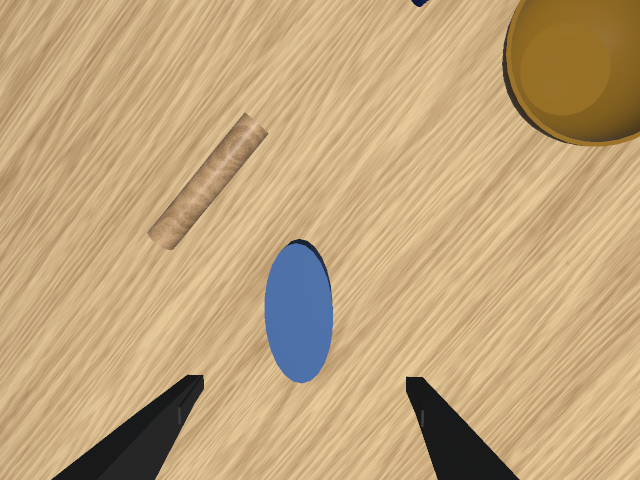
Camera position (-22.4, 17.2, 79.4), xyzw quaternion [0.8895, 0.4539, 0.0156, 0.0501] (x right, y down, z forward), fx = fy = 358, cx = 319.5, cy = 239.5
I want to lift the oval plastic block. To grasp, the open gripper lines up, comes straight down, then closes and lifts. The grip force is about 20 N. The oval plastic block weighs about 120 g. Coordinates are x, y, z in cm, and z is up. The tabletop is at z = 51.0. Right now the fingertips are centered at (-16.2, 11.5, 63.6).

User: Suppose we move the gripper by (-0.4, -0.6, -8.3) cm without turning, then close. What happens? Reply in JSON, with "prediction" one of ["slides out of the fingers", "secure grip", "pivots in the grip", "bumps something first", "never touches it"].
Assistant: {"prediction": "never touches it"}

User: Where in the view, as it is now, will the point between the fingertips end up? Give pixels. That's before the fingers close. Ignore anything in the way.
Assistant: (300, 323)
